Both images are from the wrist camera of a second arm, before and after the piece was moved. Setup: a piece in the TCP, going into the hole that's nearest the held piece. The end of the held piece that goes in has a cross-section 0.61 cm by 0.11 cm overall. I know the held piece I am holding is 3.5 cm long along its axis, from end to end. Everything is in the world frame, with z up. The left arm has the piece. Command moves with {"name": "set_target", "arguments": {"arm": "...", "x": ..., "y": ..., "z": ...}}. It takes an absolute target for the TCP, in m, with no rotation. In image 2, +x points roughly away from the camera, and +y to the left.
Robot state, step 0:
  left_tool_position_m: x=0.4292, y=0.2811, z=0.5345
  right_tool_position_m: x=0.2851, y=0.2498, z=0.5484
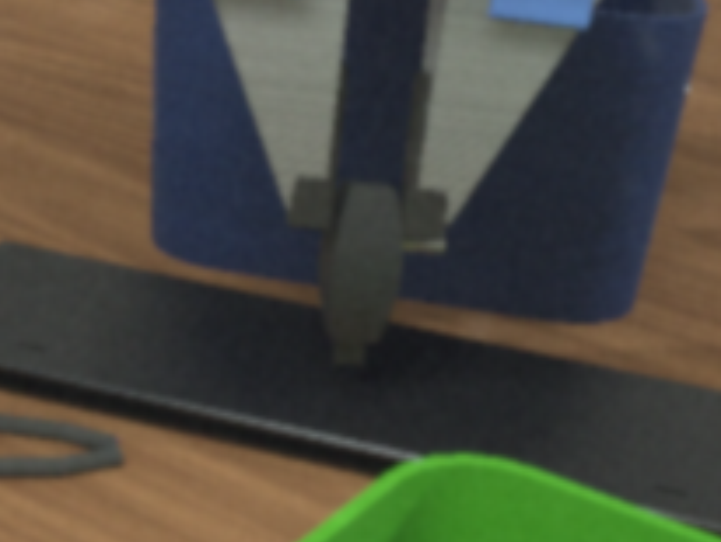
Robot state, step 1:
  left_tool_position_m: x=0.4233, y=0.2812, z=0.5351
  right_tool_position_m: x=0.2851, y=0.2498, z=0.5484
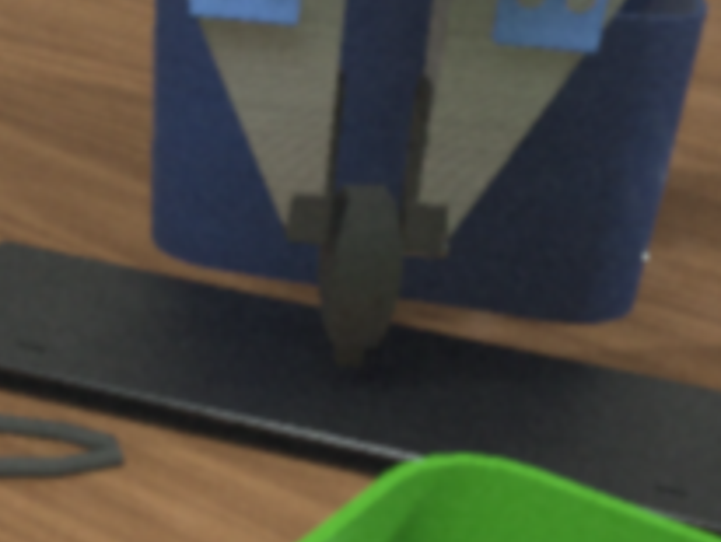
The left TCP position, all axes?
x=0.4233, y=0.2812, z=0.5351
